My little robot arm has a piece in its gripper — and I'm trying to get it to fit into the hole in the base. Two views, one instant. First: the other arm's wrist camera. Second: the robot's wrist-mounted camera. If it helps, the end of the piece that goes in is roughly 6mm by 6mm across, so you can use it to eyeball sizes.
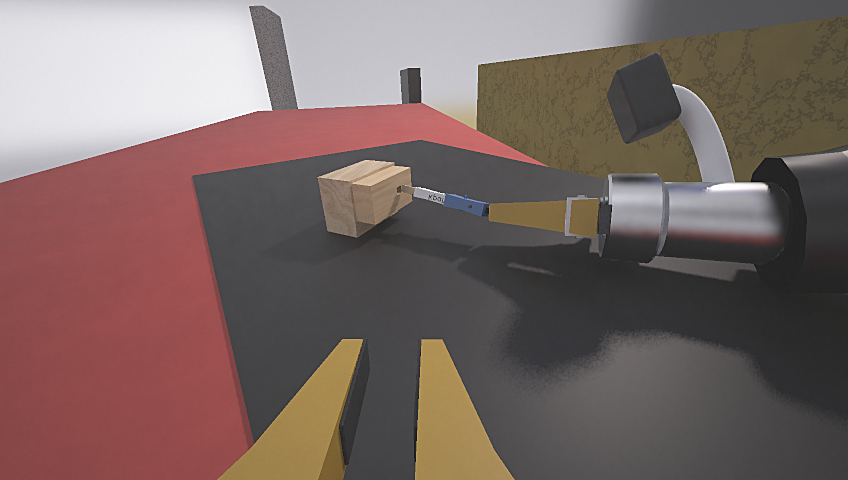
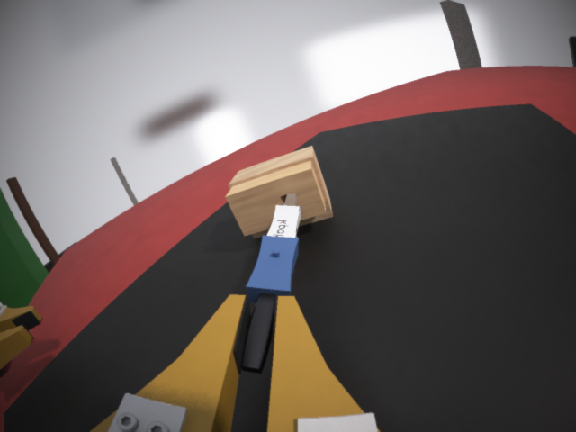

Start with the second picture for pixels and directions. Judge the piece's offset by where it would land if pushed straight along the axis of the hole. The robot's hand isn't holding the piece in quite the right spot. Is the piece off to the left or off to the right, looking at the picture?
It's off to the right.
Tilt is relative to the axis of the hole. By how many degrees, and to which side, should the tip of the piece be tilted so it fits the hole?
2.5° to the left
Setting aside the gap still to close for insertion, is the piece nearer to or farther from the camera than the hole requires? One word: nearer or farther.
nearer
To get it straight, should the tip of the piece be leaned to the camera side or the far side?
Lean it 6.4° to the far side.
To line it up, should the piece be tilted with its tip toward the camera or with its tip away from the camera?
Tilt it 6.4° with its tip away from the camera.
